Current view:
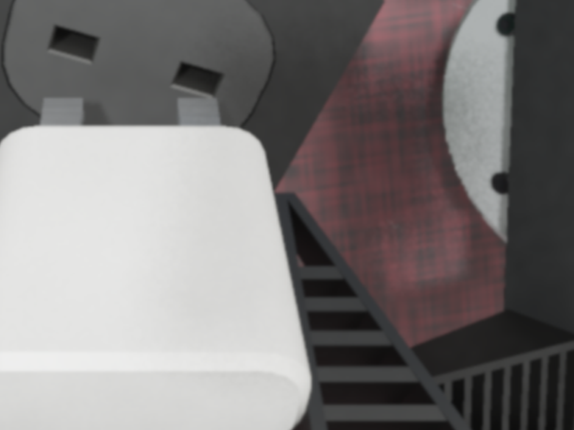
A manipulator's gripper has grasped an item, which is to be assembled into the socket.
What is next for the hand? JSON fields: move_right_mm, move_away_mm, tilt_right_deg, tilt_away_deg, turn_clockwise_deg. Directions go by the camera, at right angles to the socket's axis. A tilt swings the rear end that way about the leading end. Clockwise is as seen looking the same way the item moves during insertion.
{"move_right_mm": 0.1, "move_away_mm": -3.9, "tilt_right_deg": -4, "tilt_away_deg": 1, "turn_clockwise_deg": 16}
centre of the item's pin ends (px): (130,105)
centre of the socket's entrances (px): (136,62)
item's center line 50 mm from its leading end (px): (130,363)
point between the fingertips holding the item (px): (130,205)
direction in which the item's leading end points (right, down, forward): [0.00, -0.63, 0.77]
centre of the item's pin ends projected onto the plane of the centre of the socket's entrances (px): (133,81)
